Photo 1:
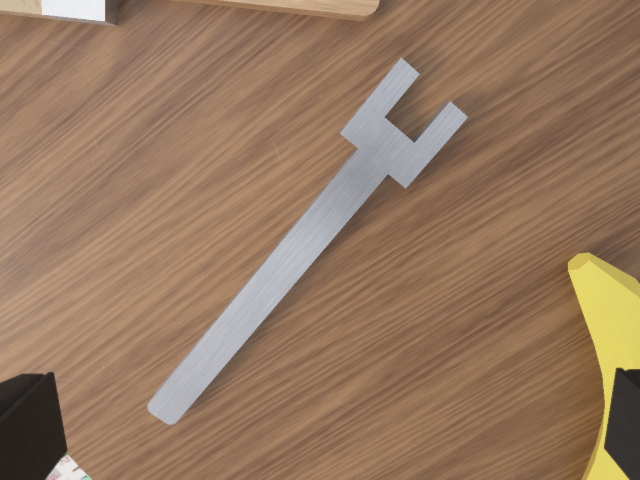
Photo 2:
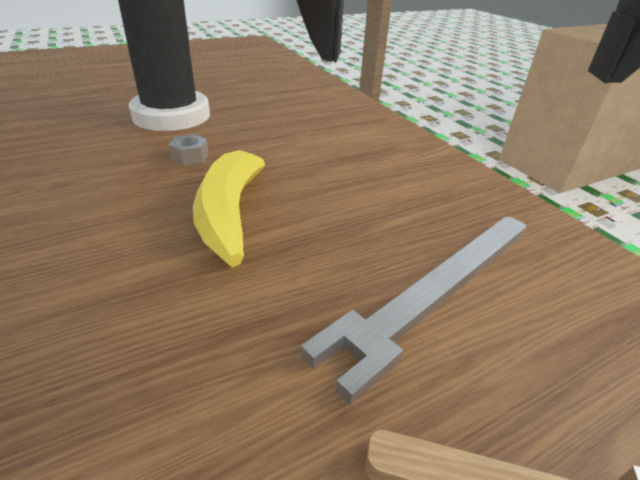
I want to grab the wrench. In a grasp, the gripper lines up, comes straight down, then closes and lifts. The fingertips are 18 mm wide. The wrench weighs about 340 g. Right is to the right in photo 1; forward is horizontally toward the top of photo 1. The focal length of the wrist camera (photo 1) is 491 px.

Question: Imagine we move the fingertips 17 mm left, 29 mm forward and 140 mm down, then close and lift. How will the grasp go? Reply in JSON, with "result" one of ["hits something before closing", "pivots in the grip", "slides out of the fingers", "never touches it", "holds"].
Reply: {"result": "hits something before closing"}
